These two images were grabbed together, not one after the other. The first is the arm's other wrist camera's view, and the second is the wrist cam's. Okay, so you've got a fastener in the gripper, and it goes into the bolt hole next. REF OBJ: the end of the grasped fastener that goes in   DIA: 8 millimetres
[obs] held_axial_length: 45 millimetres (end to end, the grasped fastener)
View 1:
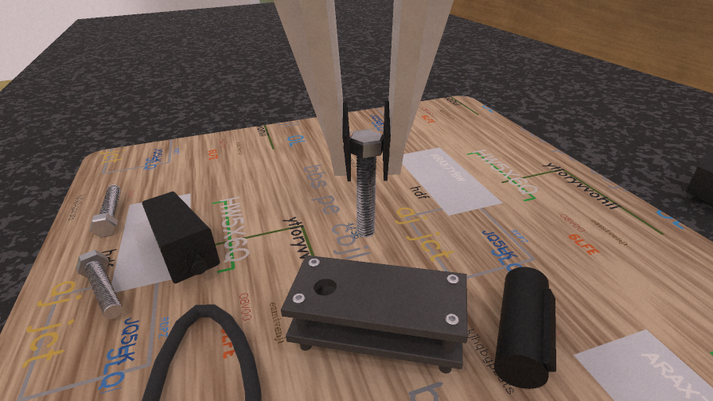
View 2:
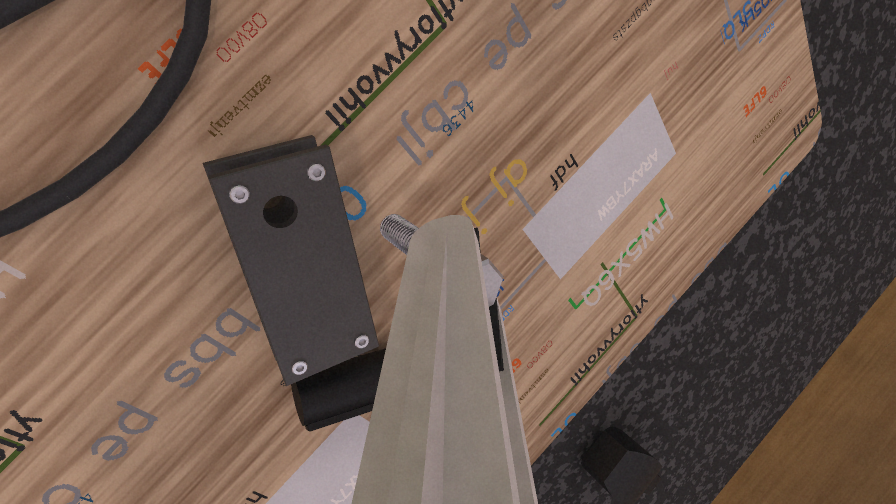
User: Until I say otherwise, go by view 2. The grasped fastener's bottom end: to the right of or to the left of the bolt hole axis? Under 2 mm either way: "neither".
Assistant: Right
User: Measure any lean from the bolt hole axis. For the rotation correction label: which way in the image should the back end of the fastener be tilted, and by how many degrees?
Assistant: Left, 3°
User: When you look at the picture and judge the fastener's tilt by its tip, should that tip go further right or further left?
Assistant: The tip should go further right.
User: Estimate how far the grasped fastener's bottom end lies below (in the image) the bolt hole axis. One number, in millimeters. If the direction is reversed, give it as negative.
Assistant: +6.8
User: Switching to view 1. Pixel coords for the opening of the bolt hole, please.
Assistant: (325, 286)
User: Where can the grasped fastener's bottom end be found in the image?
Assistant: (365, 232)
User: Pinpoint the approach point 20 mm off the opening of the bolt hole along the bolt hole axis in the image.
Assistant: (321, 248)
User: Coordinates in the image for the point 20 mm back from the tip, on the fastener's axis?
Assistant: (366, 192)
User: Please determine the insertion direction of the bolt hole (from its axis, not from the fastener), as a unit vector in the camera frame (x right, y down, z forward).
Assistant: [0.03, 0.83, 0.55]
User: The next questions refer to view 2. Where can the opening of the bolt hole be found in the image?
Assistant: (280, 212)
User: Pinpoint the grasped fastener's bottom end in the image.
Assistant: (391, 226)
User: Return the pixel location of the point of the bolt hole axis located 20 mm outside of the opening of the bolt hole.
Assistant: (298, 236)
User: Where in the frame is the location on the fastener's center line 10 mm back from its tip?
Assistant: (407, 237)
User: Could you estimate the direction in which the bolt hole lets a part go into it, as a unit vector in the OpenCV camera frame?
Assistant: [-0.47, -0.35, 0.81]
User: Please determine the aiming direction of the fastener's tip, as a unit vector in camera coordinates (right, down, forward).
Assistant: [-0.52, -0.35, 0.78]
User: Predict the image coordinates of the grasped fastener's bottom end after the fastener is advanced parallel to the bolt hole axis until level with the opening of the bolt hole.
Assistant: (382, 218)
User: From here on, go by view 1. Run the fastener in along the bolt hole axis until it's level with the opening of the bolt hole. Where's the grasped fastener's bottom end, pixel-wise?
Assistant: (365, 245)
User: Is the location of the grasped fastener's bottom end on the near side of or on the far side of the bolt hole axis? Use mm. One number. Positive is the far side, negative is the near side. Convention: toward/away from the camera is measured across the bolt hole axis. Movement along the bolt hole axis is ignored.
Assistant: +23.7
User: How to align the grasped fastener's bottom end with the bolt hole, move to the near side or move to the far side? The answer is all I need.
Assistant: Near side
